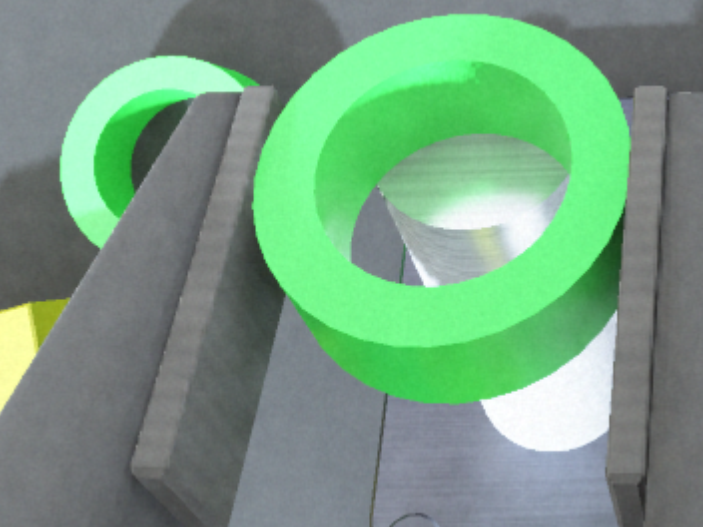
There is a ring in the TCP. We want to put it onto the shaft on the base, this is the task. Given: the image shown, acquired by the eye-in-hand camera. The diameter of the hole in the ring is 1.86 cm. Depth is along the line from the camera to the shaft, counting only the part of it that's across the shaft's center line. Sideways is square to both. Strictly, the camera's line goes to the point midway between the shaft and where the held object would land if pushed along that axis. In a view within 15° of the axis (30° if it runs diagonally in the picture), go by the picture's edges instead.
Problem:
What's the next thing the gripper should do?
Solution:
Move the ring 3.3 mm right and 9.1 mm away from the camera. Then push it straight on.
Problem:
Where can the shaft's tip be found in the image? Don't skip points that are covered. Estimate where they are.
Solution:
[476, 131]
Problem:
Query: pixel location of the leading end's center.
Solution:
[469, 235]
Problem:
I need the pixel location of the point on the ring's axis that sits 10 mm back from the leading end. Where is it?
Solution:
[445, 173]
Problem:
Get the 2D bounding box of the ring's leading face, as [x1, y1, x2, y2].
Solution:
[294, 90, 640, 404]
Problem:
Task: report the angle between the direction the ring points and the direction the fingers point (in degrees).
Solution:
87 degrees
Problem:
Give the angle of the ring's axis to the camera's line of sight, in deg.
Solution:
29 degrees
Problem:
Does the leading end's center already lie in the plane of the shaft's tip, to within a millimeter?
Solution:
Yes
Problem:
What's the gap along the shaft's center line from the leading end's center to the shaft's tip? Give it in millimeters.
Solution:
0.3 mm
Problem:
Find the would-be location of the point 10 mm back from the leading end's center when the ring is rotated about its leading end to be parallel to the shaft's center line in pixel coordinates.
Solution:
[444, 173]
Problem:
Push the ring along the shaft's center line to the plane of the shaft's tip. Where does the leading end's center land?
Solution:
[469, 237]
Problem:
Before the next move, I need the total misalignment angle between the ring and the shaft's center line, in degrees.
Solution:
1 degree
